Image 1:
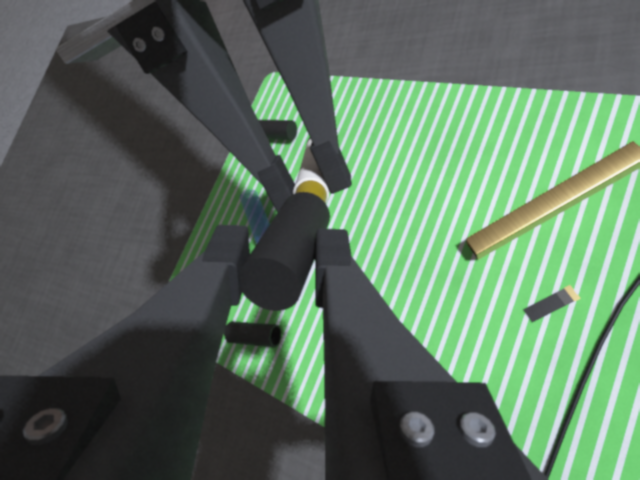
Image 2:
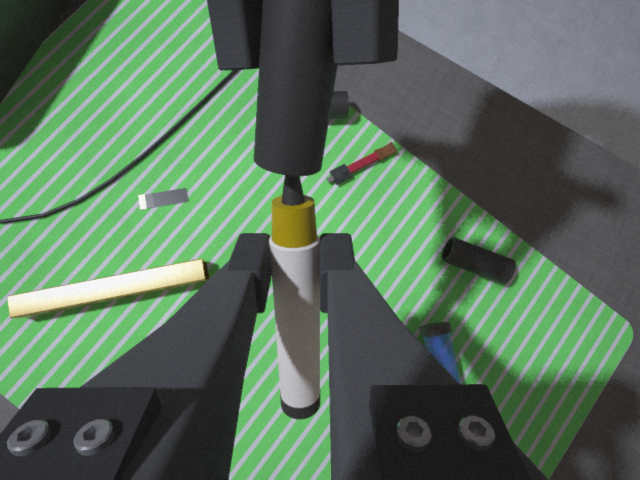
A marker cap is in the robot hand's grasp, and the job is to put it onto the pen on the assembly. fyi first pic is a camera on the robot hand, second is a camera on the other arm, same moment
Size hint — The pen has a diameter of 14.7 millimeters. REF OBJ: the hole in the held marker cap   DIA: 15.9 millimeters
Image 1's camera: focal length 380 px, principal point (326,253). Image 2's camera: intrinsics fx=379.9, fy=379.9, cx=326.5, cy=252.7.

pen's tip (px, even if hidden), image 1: (307,215)
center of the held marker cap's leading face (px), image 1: (306,214)
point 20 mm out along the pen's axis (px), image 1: (303,239)
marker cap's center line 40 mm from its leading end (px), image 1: (276,272)
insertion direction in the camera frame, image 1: [0.03, -0.53, 0.85]
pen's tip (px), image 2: (292,175)
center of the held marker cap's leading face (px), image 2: (287,163)
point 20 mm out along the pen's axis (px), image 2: (289,103)
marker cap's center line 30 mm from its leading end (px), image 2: (300,46)
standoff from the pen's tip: 4 mm
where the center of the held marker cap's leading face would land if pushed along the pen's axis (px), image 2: (288,177)
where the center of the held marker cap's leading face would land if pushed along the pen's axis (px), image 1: (307,209)
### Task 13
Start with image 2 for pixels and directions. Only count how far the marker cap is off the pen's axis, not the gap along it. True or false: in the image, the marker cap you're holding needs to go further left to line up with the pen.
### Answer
False
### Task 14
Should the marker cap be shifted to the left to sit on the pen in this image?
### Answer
No
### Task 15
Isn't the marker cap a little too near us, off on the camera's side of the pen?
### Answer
Yes
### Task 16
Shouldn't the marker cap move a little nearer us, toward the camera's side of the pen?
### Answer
No
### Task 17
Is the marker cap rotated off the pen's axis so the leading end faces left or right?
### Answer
left
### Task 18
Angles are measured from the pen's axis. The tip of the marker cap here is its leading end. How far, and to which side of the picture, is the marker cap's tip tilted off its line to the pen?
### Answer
8° to the left
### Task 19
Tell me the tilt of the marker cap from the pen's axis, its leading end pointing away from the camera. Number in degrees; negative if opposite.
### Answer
3
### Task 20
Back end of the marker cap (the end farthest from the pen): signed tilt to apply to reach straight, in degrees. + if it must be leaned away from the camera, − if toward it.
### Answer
3°
